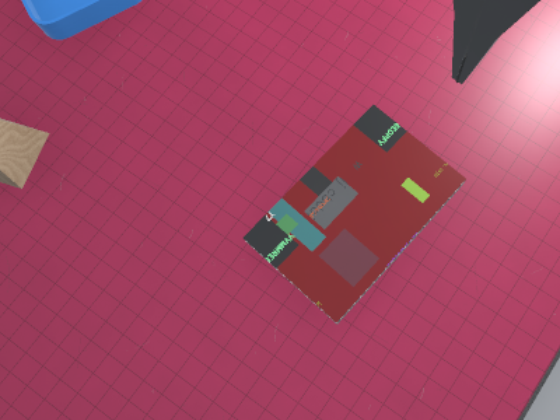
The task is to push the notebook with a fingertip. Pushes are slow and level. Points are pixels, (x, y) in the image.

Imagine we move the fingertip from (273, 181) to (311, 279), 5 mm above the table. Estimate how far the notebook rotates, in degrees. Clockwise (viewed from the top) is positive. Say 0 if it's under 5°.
-35
